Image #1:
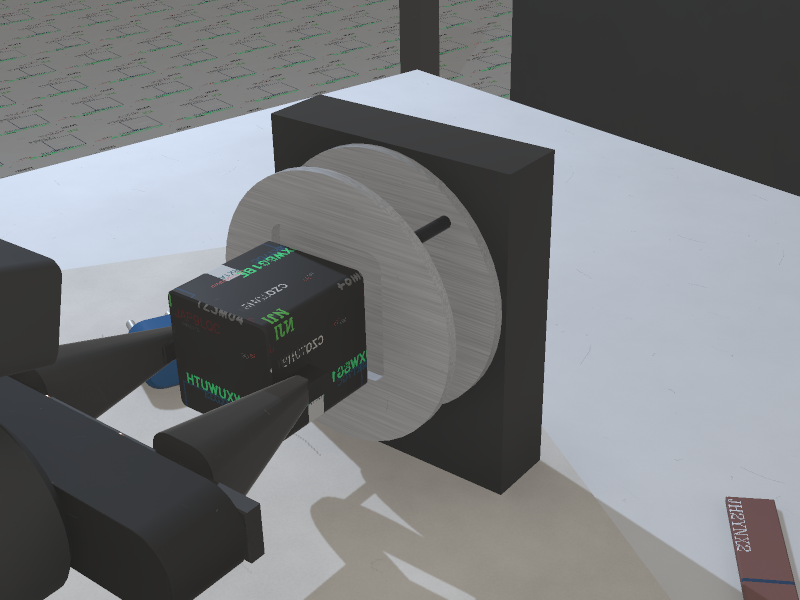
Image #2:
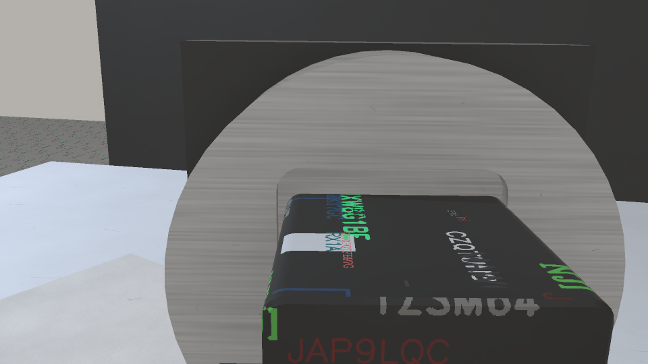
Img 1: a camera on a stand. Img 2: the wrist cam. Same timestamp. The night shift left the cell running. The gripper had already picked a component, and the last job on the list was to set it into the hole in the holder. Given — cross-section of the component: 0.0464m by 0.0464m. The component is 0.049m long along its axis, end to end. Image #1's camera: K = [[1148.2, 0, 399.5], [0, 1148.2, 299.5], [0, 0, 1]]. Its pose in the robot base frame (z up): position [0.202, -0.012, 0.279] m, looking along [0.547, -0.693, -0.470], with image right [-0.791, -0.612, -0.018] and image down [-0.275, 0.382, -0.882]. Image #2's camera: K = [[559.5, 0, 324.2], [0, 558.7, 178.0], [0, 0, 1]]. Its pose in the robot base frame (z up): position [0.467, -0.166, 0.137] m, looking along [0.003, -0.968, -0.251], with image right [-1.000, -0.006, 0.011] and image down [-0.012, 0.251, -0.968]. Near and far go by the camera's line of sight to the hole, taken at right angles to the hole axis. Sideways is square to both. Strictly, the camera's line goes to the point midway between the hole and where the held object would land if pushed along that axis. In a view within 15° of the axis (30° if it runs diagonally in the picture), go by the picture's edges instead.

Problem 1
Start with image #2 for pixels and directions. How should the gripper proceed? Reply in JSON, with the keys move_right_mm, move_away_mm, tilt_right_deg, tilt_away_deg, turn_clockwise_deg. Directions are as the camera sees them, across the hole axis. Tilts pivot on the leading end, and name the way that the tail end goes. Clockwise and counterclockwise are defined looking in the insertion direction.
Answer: {"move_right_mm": 0.4, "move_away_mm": -1.5, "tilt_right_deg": 0, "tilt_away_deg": 0, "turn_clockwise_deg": 0}
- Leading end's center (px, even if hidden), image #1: x=317, y=311
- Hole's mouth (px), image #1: x=326, y=302
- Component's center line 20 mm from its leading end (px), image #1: x=279, y=334
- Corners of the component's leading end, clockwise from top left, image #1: x=267, y=240, x=363, y=272, x=367, y=383, x=276, y=346
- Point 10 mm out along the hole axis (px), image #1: x=308, y=313
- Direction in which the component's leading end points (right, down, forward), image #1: [0.61, -0.39, 0.69]
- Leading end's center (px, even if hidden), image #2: x=390, y=293
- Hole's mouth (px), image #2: x=388, y=276
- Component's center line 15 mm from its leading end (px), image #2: x=399, y=327
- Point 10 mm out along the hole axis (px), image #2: x=393, y=296
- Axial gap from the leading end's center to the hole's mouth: 5.4 mm
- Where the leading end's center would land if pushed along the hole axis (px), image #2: x=388, y=282
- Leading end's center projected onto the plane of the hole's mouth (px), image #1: x=327, y=306
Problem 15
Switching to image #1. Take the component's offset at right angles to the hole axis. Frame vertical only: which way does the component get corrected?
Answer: Toward the top
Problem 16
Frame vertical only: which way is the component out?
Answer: Toward the bottom
